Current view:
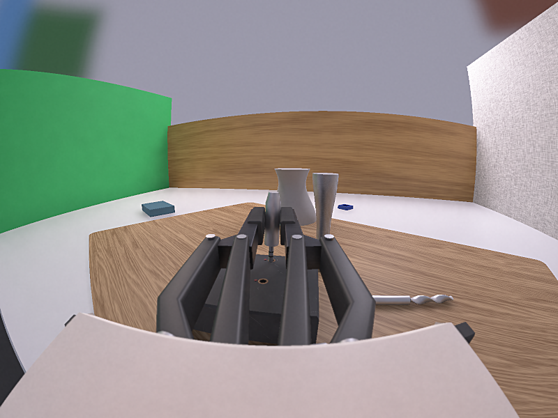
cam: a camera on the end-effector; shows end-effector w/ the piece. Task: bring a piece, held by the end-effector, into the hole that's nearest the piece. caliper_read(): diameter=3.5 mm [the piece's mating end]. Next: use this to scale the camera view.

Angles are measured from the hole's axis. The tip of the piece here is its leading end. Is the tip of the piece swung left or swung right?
It's swung left.
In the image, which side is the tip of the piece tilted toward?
Left
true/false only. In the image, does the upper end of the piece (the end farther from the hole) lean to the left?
false
